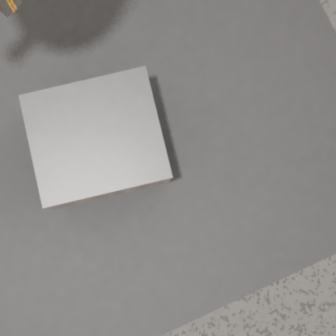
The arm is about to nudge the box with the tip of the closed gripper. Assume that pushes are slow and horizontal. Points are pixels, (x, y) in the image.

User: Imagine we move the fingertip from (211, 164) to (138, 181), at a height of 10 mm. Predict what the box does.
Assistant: It slides, and turns clockwise by about 20° (seen from above).
